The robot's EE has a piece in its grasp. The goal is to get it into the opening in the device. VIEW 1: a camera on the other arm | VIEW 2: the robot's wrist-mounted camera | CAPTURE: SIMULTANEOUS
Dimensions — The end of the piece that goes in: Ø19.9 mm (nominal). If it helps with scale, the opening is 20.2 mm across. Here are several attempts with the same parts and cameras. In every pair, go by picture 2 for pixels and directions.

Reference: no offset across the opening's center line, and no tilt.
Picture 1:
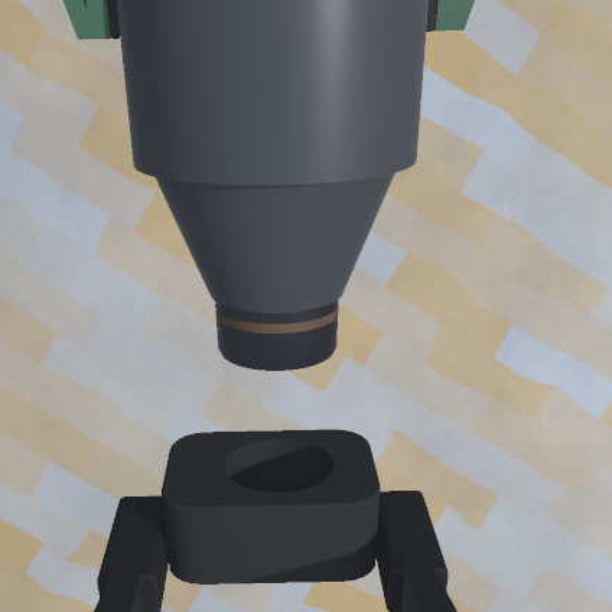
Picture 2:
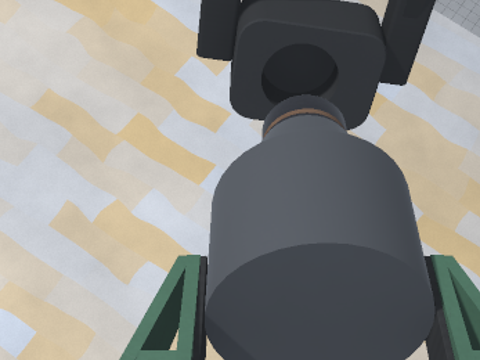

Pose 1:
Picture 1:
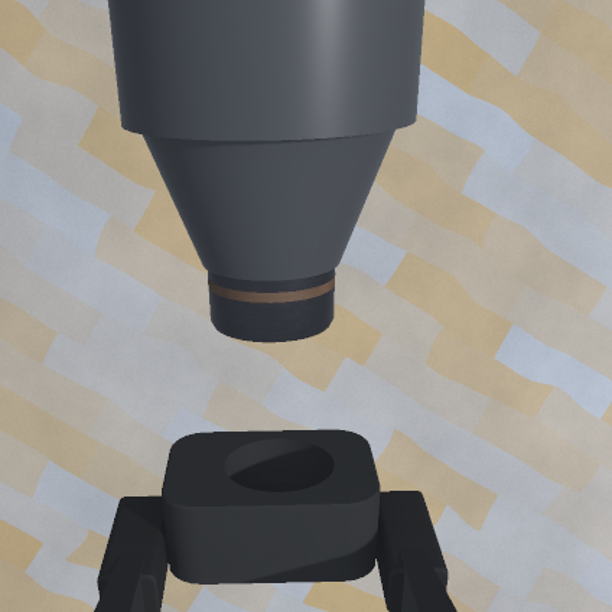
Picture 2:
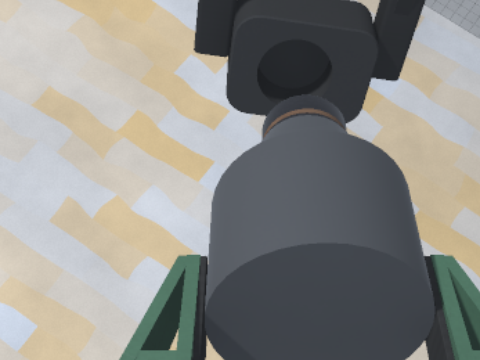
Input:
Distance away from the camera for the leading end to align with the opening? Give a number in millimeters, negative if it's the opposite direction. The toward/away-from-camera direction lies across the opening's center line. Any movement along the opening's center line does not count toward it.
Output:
1.7

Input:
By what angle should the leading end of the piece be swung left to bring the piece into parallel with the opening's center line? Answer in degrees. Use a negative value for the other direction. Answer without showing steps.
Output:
0

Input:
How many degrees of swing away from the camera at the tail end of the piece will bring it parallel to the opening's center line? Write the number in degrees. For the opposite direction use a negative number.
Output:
0
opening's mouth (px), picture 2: (294, 74)
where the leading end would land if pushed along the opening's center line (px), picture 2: (299, 68)

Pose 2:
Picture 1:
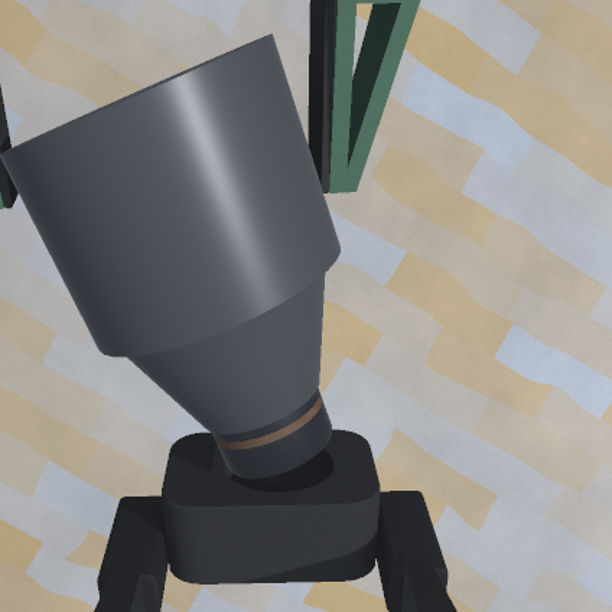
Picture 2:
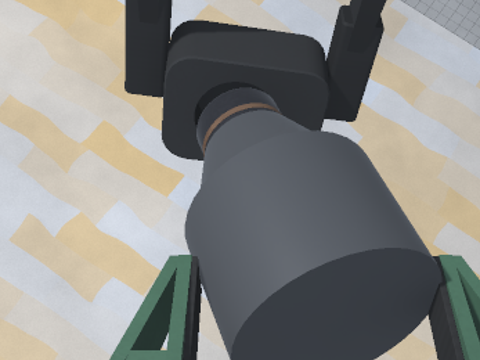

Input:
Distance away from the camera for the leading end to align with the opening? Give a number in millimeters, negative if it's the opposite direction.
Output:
2.2

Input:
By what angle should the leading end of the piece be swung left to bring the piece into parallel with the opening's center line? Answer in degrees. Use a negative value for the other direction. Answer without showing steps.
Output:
-19

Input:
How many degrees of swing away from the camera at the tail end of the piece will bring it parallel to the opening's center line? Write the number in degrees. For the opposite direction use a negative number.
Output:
-3
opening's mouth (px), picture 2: (236, 119)
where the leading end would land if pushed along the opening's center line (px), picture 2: (236, 111)
